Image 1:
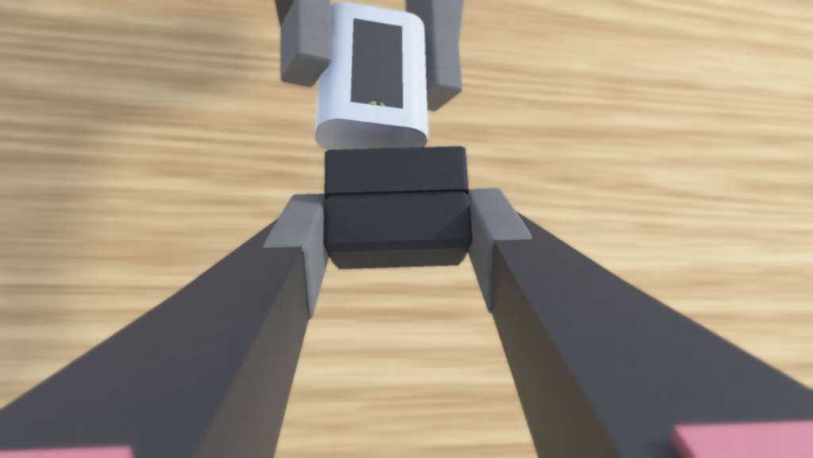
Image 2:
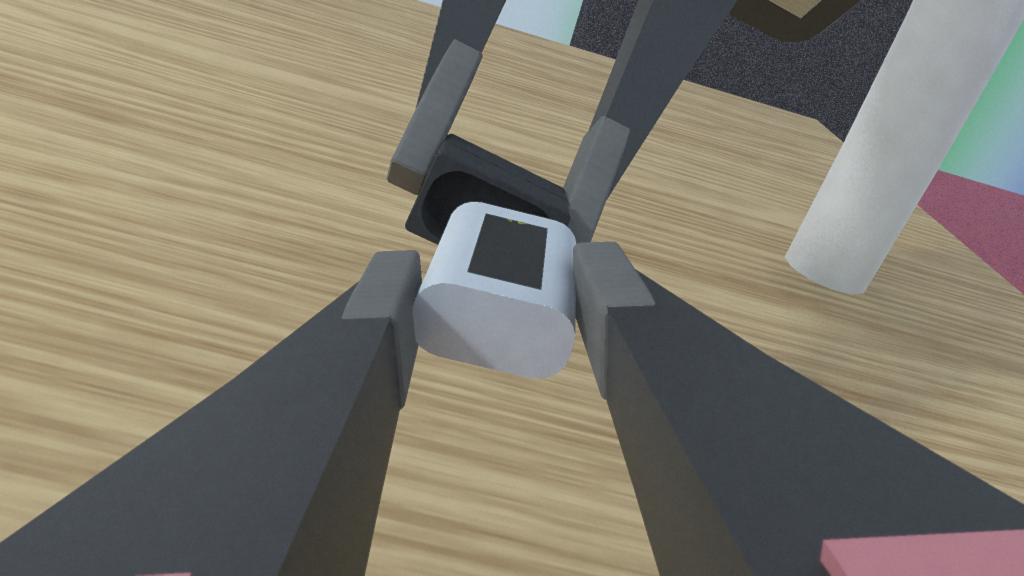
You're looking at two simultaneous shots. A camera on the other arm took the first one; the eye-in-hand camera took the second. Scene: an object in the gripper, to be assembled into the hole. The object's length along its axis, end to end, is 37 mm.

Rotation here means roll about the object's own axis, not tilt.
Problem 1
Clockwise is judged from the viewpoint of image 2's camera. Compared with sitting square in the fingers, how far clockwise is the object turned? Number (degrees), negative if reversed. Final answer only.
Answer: 14

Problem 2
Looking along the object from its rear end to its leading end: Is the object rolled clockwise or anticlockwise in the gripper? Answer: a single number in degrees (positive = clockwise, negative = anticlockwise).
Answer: 14

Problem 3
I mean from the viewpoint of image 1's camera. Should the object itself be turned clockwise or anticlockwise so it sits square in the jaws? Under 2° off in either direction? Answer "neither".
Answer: clockwise
